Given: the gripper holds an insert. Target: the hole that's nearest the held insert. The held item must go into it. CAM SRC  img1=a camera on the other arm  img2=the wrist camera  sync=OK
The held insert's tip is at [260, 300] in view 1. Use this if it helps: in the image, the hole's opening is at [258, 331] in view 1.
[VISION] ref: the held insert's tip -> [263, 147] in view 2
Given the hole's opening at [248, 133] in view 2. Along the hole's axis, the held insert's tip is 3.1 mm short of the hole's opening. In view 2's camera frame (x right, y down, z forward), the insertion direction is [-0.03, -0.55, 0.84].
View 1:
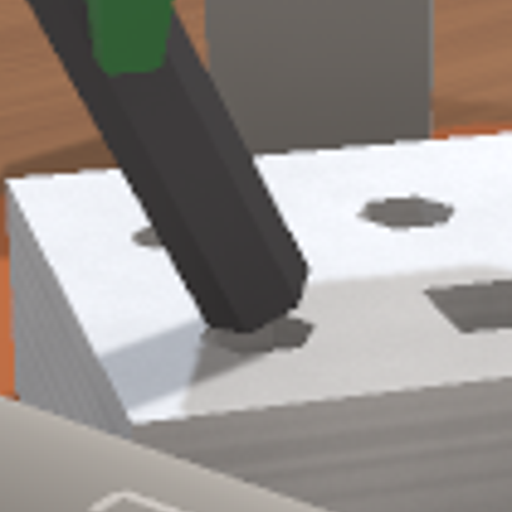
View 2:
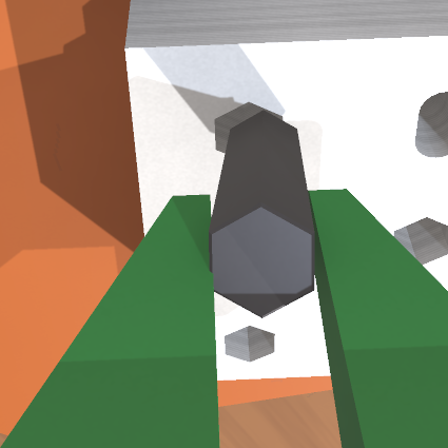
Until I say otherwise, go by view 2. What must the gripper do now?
Swing the insert's back end 2° to the right and 26° away from the viewer, pivoting on its leading end. Shift the insert 2.6 mm to the left and 1.3 mm toward the viewer. Then push it straight in.
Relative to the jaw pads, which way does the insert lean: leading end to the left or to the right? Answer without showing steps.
right
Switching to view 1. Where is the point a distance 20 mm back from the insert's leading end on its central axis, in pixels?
[192, 174]
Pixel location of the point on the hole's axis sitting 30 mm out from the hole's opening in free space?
[255, 101]
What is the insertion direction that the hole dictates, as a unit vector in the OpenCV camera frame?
[0.00, 0.96, 0.29]
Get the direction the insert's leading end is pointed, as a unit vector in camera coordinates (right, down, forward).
[0.39, 0.80, 0.46]
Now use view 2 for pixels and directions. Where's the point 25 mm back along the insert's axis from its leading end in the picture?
[263, 184]
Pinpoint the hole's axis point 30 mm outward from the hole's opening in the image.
[261, 248]
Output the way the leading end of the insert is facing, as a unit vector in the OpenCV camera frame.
[0.07, -0.13, 0.99]
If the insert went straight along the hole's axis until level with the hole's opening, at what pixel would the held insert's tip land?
[262, 136]
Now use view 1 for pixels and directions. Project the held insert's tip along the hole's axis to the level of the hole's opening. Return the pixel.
[260, 323]
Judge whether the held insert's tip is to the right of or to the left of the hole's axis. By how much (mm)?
0.3 mm right
